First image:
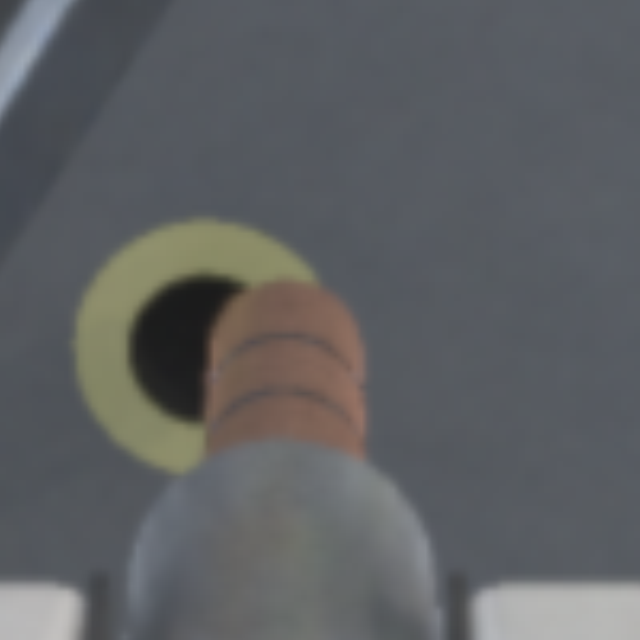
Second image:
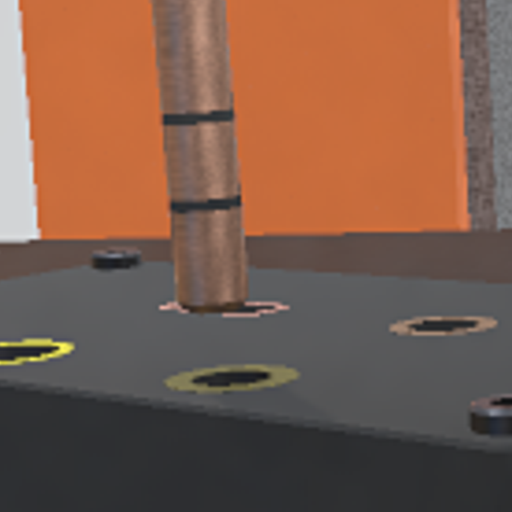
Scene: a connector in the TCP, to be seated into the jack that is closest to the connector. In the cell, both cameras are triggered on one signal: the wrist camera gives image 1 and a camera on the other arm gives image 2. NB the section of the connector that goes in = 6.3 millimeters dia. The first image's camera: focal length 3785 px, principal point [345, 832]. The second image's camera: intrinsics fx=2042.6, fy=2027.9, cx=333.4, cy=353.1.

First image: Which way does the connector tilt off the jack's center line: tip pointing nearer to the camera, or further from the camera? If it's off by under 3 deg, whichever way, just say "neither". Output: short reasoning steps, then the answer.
Tip at [286, 345]
30 mm back along its center line: [282, 584]
If it were straight, that would be at [274, 596]
The difference has a component of 12.9 px nearer to the camera
At about 26.44 px/mm, that's 12.9 / 26.44 = 0.5 mm
Its rear end leans asin(0.5 / 30) = 1° that way, so its tip points further from the camera
Answer: neither
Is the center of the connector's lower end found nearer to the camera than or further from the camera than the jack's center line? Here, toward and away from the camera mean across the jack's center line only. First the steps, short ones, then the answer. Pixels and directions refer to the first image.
The first image: tip at [286, 345], jack at [206, 350]
The second image: tip at [214, 310], jack at [231, 378]
Let g be the gap along the axis, d the offset away from the first image's camera, and s the offset to the right in the first image
s ≈ 3.4 mm
In the first image it looks -0.6 mm out along the axis: 0.3 g + 0.95 d - 0.03 s = -0.6
In the second image it looks 6.2 mm out along the axis: 0.98 g - 0.05 d + 0.18 s = 6.2
Solving: g = 5.6 mm, d = -2.3 mm
Answer: Nearer
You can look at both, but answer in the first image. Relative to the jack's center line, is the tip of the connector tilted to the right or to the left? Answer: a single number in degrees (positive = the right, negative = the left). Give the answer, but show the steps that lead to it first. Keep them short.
Tip at [286, 345]
30 mm back along its center line: [282, 584]
If it were straight, that would be at [274, 596]
The difference has a component of 6.8 px to the right
At about 28.24 px/mm, that's 6.8 / 28.24 = 0.2 mm
Its rear end leans asin(0.2 / 30) = 0° that way
Answer: 0
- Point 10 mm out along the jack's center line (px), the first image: [198, 421]
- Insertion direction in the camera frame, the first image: [0.00, -0.41, 0.91]
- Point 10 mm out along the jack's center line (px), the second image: [224, 264]
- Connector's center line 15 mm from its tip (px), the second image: [199, 139]
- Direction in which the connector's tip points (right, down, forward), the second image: [0.07, 0.98, 0.16]
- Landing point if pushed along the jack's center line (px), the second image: [218, 371]
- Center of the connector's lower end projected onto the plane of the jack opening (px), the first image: [288, 308]
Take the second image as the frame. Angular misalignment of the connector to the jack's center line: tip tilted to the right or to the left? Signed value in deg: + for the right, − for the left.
+1
